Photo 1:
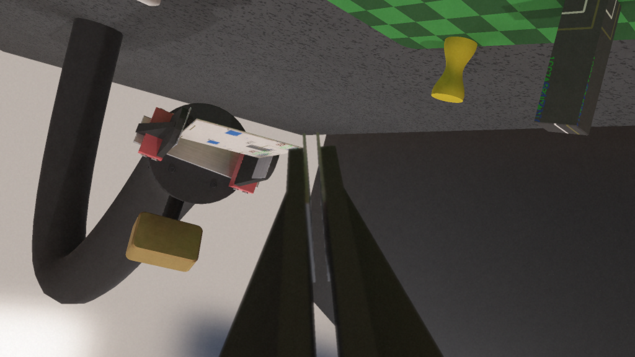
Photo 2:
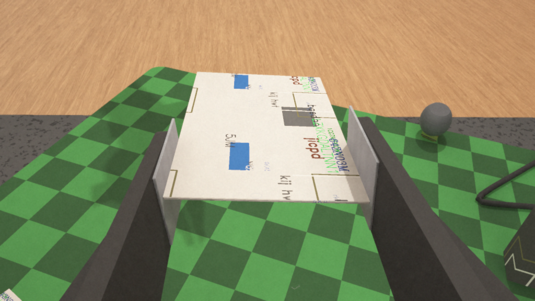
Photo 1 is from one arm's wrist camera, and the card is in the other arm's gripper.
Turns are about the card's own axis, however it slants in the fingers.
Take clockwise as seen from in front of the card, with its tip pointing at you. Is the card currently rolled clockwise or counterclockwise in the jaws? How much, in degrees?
7° counterclockwise

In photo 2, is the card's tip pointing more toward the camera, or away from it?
Away
